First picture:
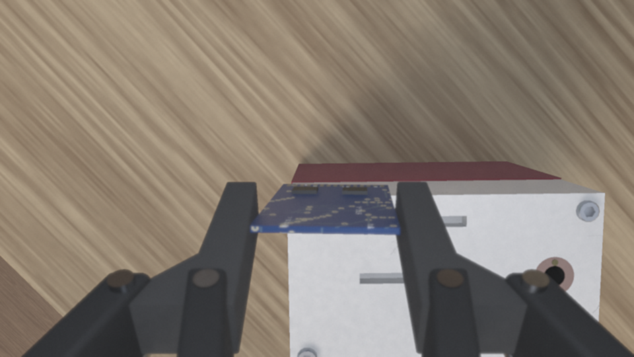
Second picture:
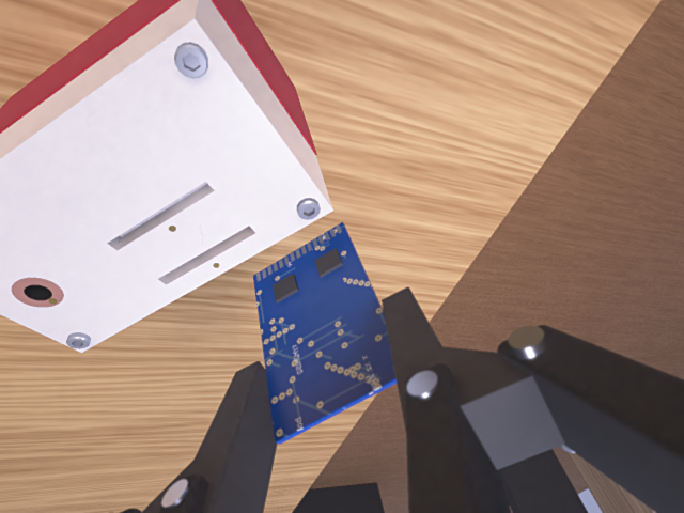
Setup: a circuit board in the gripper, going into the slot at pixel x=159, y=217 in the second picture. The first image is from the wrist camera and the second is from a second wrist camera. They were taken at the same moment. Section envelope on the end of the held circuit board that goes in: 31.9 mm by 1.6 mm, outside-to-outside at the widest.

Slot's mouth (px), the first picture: (412, 278)
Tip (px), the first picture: (335, 186)
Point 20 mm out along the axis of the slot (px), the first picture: (423, 299)
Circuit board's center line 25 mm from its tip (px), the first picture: (331, 203)
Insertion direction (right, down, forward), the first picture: [0.00, -0.12, 0.99]
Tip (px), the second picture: (298, 250)
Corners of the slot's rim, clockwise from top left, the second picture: (106, 243), (205, 181), (215, 190), (117, 250)
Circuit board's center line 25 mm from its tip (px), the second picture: (315, 310)
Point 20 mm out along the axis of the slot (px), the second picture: (150, 269)
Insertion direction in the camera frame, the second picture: [-0.21, -0.67, 0.71]
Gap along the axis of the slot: 3.9 mm
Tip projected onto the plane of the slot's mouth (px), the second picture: (296, 242)
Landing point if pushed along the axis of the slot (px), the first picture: (335, 185)

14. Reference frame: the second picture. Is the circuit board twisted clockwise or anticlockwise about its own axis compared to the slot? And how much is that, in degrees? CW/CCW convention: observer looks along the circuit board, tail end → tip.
1 degree clockwise

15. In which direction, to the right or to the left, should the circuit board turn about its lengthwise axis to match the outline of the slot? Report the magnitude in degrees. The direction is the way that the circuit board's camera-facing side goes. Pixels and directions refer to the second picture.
1 degree left

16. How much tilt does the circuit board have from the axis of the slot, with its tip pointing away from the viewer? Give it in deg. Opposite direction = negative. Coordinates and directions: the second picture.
4

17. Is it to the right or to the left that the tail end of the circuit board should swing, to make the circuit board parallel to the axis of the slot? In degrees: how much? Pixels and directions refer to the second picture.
2 degrees left

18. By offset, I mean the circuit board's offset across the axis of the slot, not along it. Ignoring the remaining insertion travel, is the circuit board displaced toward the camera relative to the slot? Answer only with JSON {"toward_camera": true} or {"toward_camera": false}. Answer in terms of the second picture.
{"toward_camera": false}

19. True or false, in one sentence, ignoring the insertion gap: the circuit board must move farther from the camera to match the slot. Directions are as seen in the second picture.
False, it must not move farther from the camera.
